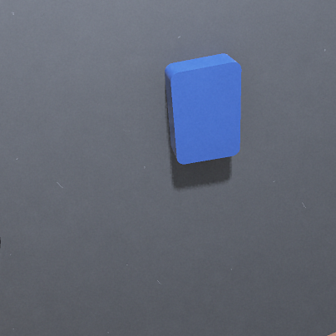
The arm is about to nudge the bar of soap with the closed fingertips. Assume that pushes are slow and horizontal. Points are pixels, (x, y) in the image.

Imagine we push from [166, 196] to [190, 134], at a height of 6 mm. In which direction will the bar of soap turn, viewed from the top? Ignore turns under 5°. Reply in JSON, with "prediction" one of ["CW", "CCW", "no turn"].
{"prediction": "no turn"}
